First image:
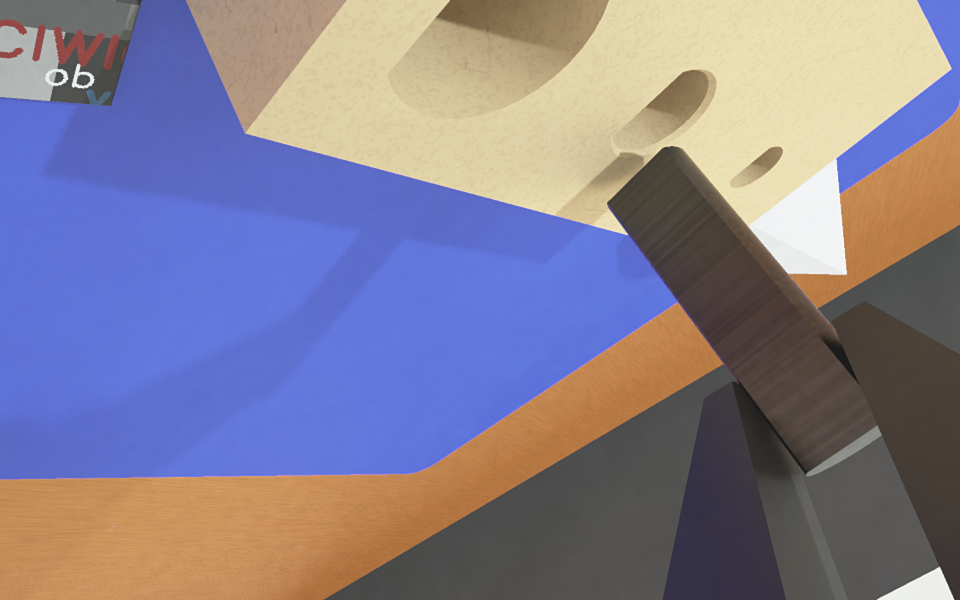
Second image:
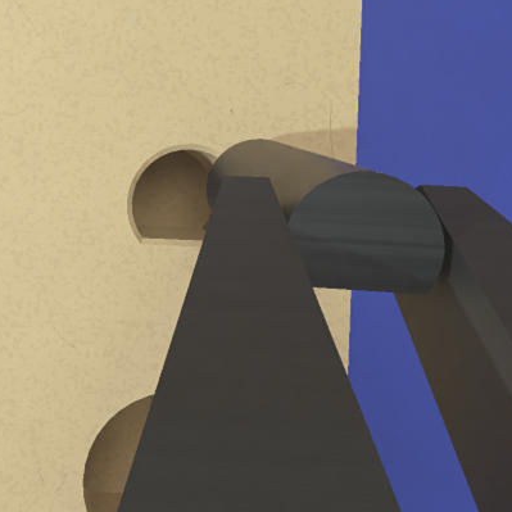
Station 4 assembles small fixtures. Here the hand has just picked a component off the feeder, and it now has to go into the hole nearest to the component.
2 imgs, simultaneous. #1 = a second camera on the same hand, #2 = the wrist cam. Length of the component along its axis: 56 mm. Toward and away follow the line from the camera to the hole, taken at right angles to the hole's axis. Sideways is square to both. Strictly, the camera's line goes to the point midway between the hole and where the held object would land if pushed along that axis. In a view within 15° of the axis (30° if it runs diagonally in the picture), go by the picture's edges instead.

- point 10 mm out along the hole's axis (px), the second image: (202, 210)
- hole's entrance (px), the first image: (663, 115)
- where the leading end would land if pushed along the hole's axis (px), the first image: (630, 157)
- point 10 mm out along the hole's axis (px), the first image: (695, 158)
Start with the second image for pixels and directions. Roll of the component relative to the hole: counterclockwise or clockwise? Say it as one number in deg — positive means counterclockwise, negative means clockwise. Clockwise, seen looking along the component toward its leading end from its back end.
-0.5
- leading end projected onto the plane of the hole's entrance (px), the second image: (249, 187)
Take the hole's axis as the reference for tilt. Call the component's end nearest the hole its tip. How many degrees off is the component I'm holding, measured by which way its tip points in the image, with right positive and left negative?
3.9°
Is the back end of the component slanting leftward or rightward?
It slants leftward.
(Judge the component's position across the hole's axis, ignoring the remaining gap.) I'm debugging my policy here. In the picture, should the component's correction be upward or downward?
Downward
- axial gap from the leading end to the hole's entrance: 6 mm
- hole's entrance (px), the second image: (189, 205)
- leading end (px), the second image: (258, 189)
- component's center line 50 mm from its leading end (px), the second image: (347, 238)
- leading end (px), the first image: (647, 181)
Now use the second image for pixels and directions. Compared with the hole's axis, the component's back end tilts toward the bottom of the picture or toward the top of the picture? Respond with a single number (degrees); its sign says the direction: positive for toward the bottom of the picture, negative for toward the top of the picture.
+2.9
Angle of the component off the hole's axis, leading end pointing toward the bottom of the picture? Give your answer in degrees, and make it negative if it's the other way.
-2.9
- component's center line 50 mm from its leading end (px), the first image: (828, 411)
